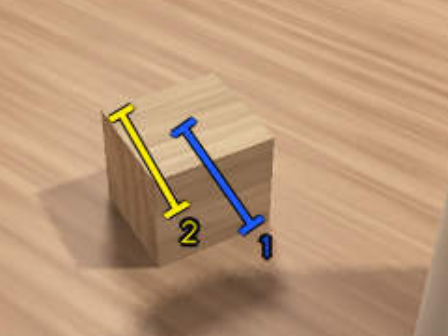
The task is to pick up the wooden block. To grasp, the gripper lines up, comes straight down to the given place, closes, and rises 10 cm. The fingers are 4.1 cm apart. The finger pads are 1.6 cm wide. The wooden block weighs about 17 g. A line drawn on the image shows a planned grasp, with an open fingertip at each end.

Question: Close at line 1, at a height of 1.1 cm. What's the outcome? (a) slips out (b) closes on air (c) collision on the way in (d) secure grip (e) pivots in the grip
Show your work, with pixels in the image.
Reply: Open fingertips: [183, 127] and [251, 225]
Way in: clear.
The fingers overlap it by 1.8 cm from their tips.
Width at the pads: 2.9 cm
Once gripped, the pads press on it head-on.
Weight: about 17 g
Center of mass: [187, 167], 0.7 cm horizontally from the middle of where it's gripped
The pads can hold that.
Answer: d
